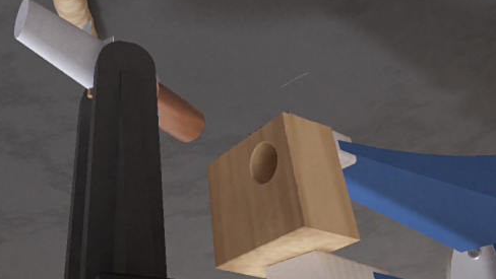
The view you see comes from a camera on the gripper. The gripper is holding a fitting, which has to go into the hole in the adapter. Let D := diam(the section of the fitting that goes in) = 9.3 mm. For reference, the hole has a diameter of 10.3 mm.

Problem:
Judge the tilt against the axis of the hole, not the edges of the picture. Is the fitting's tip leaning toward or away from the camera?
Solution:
It's leaning away from the camera.
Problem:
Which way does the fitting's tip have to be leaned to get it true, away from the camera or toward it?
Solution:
Toward
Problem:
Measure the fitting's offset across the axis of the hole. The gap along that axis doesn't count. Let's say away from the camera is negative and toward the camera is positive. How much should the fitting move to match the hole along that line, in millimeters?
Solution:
+3 mm
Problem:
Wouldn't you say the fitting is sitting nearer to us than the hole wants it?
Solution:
No
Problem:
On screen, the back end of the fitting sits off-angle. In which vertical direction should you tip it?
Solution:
Down
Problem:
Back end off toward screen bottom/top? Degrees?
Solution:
Toward screen top, 12°
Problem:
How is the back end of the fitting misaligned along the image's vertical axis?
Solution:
Tilted up
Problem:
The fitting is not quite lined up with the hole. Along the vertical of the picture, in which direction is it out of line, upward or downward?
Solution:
Upward
